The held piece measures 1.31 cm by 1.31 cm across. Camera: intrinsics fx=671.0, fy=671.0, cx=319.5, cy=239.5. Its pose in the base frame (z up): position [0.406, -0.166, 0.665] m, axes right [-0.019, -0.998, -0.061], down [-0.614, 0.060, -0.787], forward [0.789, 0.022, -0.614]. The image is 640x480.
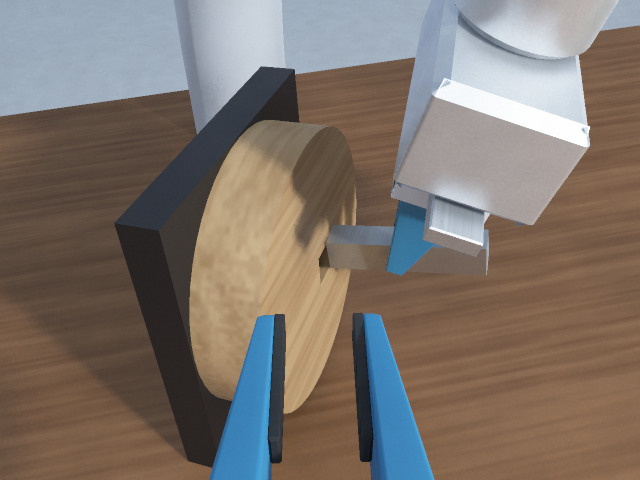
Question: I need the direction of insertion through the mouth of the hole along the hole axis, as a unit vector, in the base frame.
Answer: [0.34, 0.94, 0.00]

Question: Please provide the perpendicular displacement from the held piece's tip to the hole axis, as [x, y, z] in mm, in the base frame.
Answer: [-5.1, 1.8, -4.5]

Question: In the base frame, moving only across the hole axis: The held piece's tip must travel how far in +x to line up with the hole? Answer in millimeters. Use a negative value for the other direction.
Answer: -5.1

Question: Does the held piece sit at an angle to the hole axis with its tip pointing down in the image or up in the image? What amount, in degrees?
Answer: 7 degrees down

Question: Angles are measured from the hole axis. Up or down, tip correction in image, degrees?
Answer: Up 7°
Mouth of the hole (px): (325, 261)
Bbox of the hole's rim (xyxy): [319, 237, 332, 286]
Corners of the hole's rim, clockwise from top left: (330, 237), (332, 264), (321, 286), (319, 259)
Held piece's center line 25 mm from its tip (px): (389, 248)
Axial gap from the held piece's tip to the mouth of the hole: 1.2 mm
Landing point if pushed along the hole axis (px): (329, 245)
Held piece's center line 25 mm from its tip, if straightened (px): (388, 255)
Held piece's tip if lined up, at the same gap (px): (328, 262)
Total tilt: 7 degrees
